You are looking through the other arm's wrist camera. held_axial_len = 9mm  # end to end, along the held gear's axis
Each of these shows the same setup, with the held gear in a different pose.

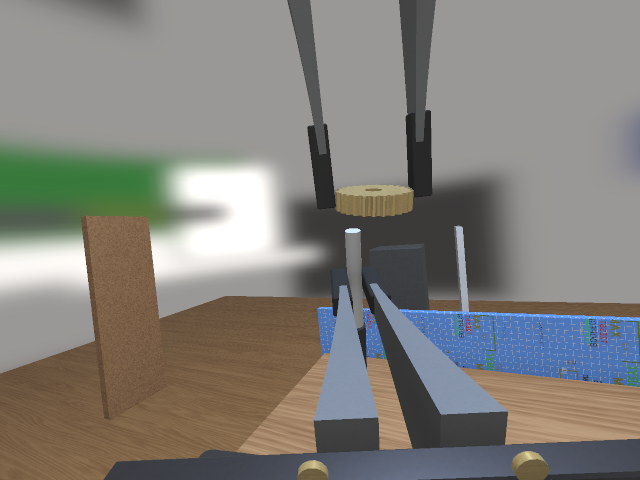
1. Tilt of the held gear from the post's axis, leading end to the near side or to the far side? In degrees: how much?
Near side, 2 degrees

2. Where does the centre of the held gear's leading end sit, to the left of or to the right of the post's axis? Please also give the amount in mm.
Right, 10.3 mm
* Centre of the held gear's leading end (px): (372, 207)
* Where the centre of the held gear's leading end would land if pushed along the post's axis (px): (373, 229)

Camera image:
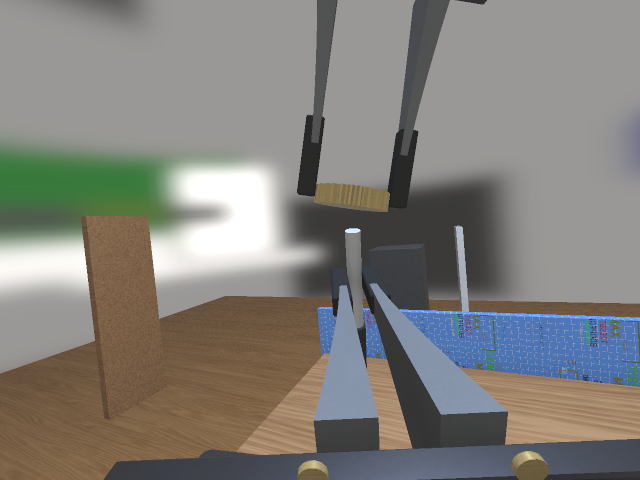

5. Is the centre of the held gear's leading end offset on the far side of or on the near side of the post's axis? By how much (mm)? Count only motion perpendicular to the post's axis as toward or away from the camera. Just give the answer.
Far side, 2.9 mm

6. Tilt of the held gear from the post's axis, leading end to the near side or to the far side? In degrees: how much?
Near side, 17 degrees

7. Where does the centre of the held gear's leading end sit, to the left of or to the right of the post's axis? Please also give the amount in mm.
Left, 0.6 mm
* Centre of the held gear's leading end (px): (350, 207)
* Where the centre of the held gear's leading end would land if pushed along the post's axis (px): (351, 228)

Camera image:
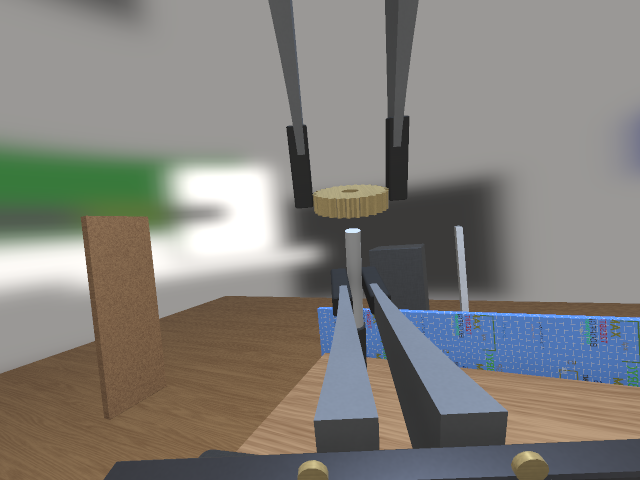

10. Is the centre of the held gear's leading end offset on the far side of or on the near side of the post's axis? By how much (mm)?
Far side, 2.5 mm

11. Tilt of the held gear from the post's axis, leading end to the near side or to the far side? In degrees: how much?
0 degrees

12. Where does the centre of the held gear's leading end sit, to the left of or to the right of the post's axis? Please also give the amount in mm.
Left, 0.5 mm
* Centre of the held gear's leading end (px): (350, 208)
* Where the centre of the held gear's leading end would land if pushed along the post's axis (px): (351, 229)

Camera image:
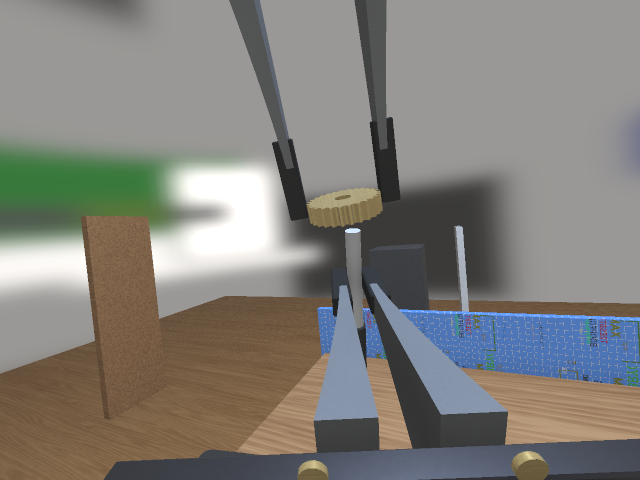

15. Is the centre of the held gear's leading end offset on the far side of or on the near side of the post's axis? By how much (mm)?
Far side, 2.0 mm

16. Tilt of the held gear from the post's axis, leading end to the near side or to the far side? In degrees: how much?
Far side, 1 degree

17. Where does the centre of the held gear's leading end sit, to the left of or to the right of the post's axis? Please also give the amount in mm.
Left, 3.1 mm
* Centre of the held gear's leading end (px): (345, 214)
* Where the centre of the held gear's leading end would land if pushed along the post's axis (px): (346, 229)

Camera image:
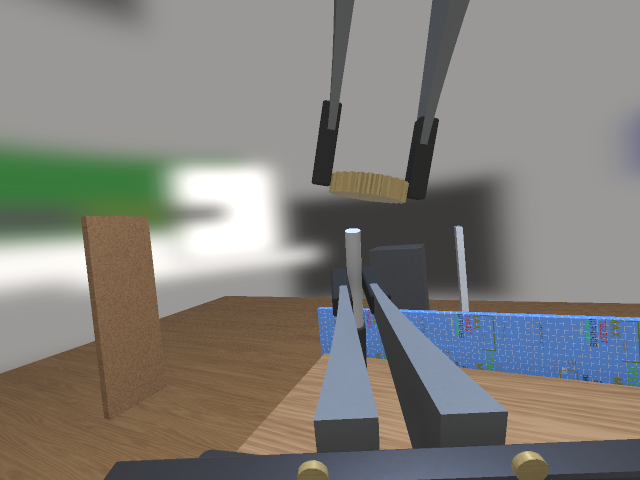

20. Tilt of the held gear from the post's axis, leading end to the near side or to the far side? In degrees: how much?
Near side, 17 degrees

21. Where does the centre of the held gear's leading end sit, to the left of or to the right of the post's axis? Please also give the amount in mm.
Right, 7.3 mm
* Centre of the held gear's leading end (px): (366, 197)
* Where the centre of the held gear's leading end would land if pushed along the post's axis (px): (367, 229)

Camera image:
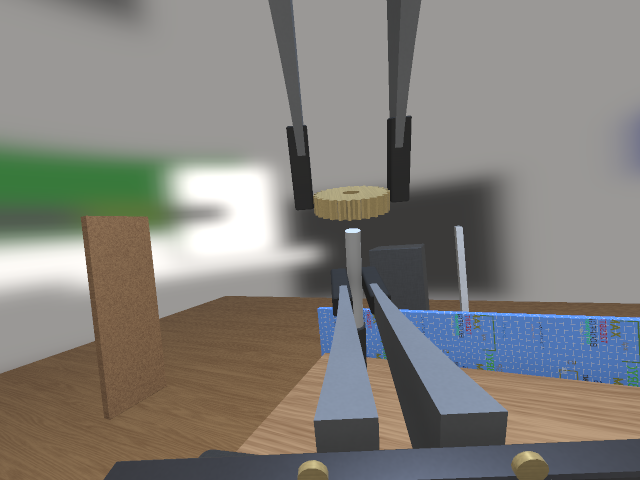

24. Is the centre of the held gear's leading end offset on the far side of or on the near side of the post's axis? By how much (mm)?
0.0 mm

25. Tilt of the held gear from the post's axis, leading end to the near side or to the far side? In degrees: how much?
0 degrees

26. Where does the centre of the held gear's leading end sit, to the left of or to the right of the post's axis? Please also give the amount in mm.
0.0 mm
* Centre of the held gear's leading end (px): (351, 210)
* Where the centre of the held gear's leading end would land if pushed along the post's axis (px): (352, 230)

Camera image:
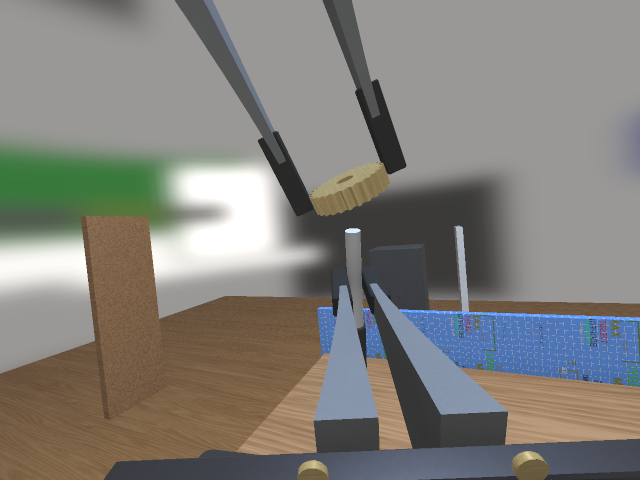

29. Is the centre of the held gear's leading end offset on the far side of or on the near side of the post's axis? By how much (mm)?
Near side, 3.8 mm

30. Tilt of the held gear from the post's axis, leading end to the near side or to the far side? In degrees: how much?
Far side, 4 degrees

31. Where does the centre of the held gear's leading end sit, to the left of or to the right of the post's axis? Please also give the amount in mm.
Right, 0.4 mm
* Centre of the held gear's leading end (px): (352, 196)
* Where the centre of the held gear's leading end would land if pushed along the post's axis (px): (353, 233)

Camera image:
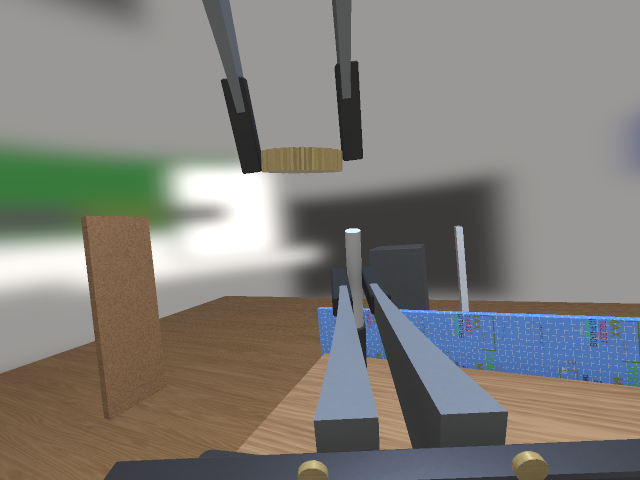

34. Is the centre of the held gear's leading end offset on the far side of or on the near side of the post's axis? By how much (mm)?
Near side, 2.7 mm

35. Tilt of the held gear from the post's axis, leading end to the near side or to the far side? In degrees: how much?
Near side, 9 degrees

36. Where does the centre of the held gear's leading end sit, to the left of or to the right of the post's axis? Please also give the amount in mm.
Left, 22.0 mm
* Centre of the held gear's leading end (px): (302, 171)
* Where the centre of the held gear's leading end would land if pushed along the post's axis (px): (308, 235)
